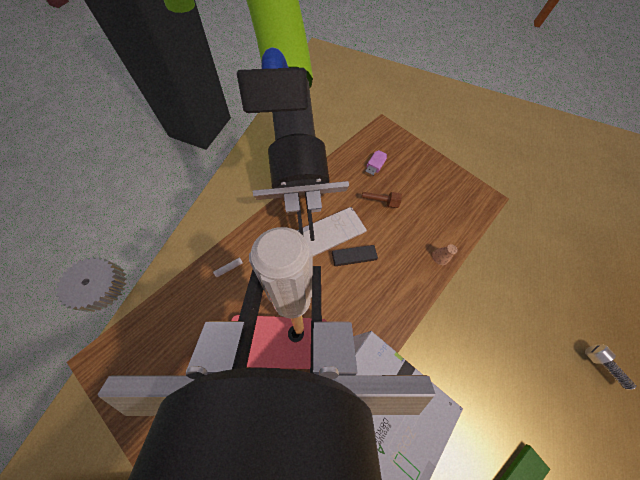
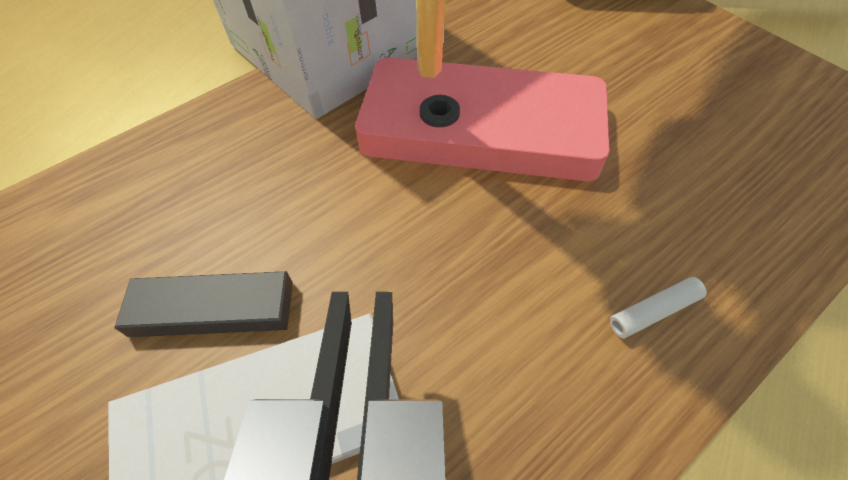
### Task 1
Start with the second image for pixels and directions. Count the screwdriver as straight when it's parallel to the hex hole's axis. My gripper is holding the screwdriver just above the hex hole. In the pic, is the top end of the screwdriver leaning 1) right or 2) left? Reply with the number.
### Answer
1
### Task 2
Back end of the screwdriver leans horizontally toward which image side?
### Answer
Right
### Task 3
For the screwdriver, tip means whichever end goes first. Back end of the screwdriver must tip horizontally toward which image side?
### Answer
Left
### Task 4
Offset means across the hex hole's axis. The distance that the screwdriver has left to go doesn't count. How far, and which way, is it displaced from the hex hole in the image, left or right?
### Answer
3.7 mm left
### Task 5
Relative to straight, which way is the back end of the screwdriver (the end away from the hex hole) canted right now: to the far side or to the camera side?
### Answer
Camera side
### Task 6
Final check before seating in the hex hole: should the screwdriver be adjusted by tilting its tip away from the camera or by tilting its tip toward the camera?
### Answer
It should be adjusted by tilting its tip 7° toward the camera.
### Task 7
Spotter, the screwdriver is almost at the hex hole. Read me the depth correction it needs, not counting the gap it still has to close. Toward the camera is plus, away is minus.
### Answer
-2.0 mm
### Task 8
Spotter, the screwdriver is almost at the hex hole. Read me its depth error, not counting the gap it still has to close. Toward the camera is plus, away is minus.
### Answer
+2.0 mm
